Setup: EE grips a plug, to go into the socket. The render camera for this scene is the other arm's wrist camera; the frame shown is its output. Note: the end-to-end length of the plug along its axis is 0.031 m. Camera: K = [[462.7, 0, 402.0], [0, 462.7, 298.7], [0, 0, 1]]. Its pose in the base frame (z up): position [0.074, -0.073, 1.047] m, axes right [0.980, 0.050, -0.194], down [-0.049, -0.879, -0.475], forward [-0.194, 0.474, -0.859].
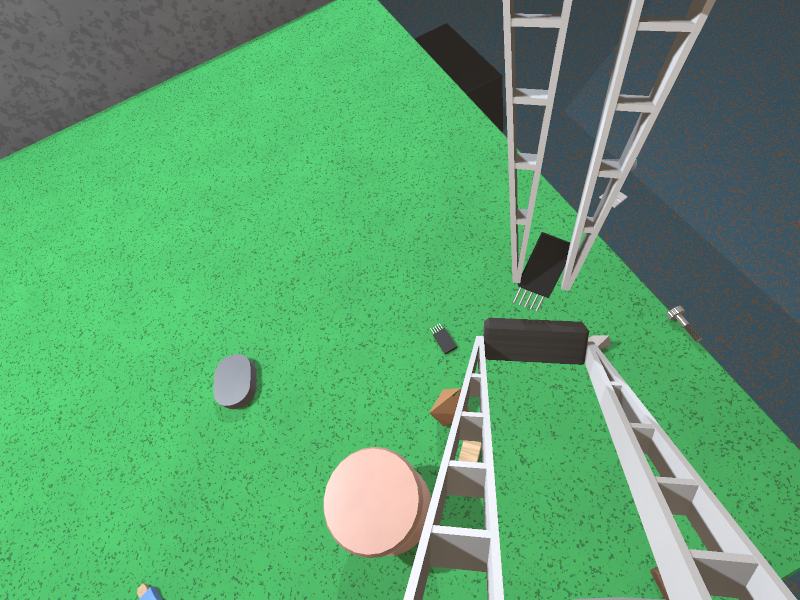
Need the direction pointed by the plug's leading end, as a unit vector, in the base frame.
[-0.44, -0.63, -0.64]
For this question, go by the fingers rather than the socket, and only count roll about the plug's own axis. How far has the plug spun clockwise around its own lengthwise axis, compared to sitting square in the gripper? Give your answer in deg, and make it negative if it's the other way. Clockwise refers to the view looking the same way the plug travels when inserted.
-8
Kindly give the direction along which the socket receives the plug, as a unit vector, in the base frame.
[-0.11, -0.67, -0.74]
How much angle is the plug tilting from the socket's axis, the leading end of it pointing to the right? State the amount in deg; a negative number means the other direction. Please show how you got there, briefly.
Leading end at (525, 306)
30 mm back along its center line: (556, 241)
If it were straight, that would be at (532, 237)
The difference has a component of 25.2 px to the right
At about 2.6 px/mm, that's 25.2 / 2.6 = 9.7 mm
Its back end leans asin(9.7 / 30) = 19° that way, so its leading end points to the left
Final answer: -19
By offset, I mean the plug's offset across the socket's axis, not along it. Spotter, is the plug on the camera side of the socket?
No
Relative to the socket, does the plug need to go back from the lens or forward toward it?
Forward toward the lens, 7.2 mm.
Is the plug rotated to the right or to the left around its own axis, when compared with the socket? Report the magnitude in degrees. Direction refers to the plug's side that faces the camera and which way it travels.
Left, 1°
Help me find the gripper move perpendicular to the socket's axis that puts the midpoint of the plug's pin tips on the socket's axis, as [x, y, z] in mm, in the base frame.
[4.9, -6.2, 4.9]
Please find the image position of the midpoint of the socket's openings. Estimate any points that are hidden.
(538, 322)
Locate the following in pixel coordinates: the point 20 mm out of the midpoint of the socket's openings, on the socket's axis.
(543, 275)
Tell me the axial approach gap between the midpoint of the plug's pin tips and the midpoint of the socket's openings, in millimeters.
3.4 mm
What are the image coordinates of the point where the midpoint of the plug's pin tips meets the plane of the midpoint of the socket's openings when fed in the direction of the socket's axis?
(524, 314)
